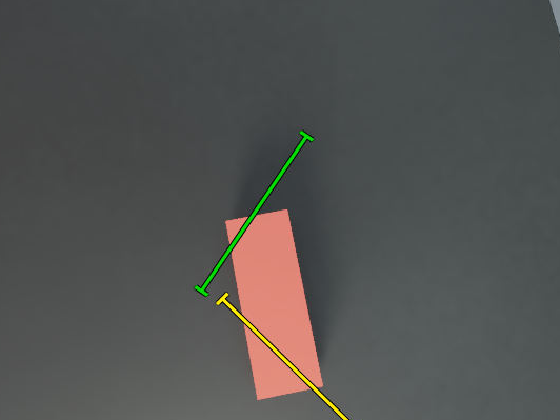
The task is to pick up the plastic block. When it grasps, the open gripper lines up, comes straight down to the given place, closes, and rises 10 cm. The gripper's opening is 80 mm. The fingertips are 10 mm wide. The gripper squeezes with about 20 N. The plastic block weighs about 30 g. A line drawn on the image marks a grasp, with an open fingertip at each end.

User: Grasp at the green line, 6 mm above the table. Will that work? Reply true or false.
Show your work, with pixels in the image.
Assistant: Open fingertips: (201, 290) and (306, 136)
Way in: clear.
The fingers overlap it by 14 mm from their tips.
They only catch its edge, so the first finger pushes it aside.
Answer: false
